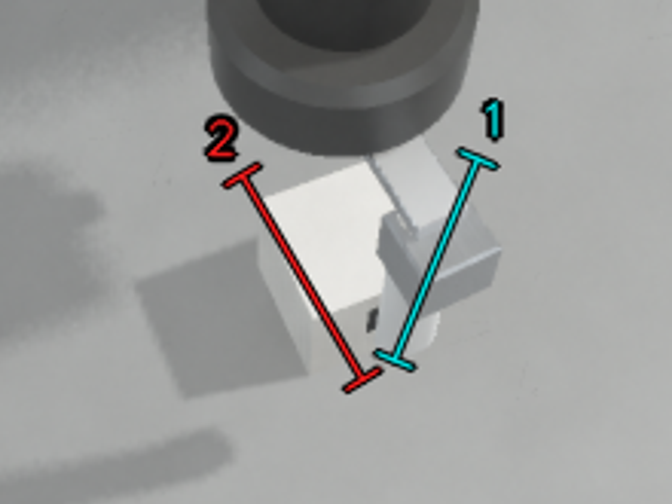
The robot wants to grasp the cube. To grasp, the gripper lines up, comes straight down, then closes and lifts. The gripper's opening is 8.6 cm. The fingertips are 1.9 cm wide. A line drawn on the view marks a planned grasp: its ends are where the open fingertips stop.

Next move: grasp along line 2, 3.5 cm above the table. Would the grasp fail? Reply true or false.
false
